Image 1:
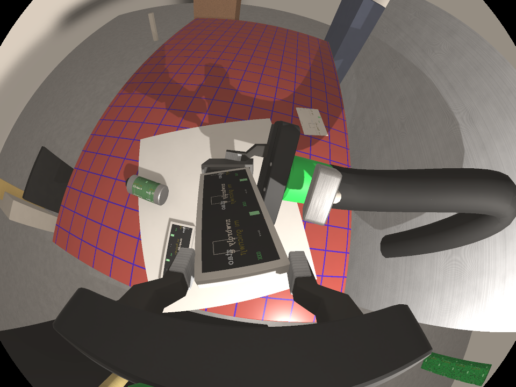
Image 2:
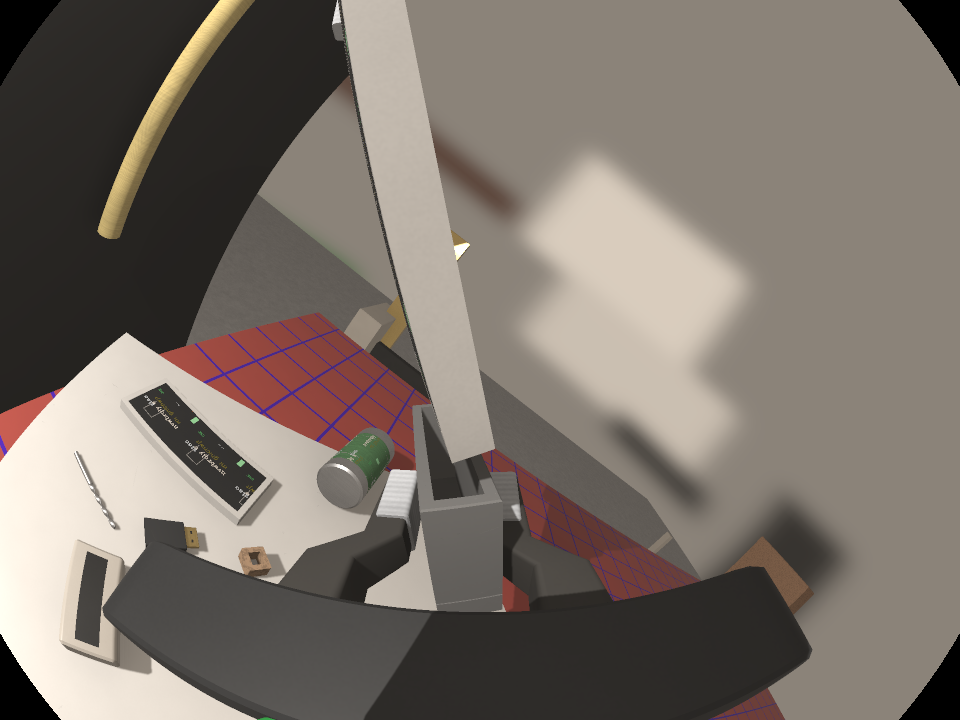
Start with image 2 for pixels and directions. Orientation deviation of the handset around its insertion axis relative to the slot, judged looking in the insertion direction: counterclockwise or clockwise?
counterclockwise

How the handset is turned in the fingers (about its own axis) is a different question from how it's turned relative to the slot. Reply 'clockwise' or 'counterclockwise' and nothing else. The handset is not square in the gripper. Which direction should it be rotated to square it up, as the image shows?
clockwise

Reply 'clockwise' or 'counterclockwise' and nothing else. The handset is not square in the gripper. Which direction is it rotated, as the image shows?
counterclockwise

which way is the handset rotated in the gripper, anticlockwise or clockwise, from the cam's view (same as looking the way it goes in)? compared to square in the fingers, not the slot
anticlockwise

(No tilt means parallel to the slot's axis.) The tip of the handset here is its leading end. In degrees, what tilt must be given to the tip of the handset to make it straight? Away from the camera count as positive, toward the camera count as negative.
-14°

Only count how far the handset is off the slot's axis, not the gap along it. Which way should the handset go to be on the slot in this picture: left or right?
left

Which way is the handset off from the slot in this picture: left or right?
right

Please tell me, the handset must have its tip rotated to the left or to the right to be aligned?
To the left.

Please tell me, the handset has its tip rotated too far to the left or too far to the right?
Too far to the right.
